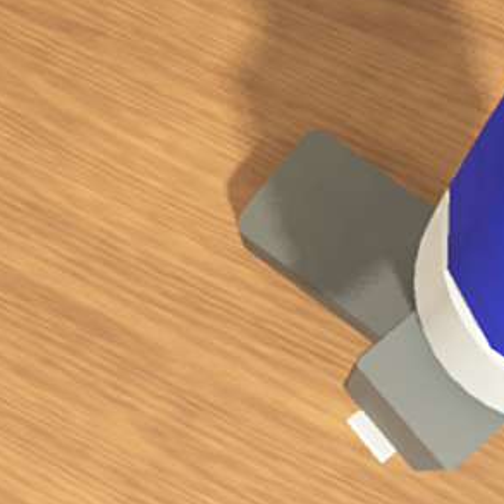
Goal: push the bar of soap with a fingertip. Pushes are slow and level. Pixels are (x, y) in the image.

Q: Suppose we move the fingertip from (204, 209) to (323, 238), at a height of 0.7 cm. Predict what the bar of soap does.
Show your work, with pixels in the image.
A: In the image, it goes mostly right.
The center of mass is at (354, 242).
The push's line passes through the center of mass.
Pushing right, through the center of mass, slides it with almost no turn.
Answer: It slides along with almost no turn.
